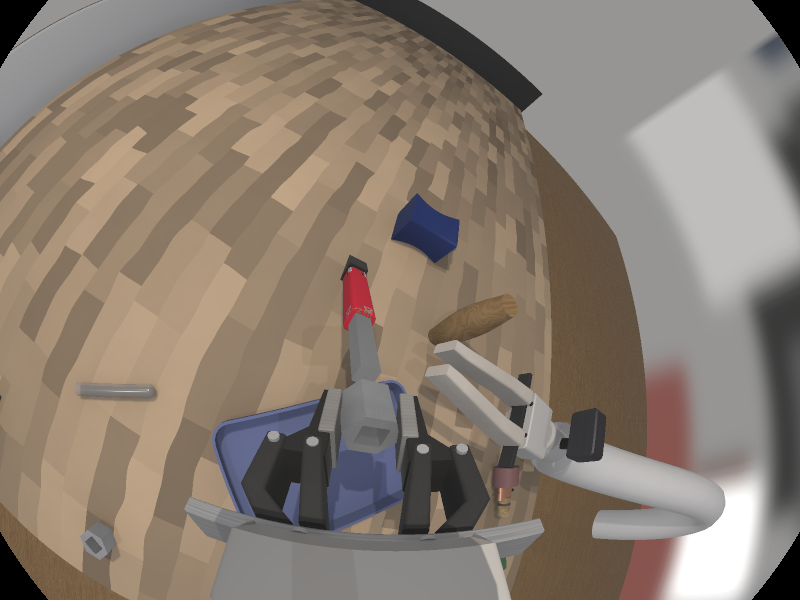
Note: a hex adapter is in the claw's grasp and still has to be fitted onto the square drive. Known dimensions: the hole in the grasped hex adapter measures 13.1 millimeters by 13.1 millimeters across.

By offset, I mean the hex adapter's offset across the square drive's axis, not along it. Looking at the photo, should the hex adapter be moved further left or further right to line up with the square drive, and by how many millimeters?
Further right, 1.8 mm
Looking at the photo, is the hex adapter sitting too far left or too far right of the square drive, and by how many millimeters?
Too far left, 1.8 mm
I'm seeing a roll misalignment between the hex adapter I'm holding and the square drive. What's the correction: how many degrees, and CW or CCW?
7° CW
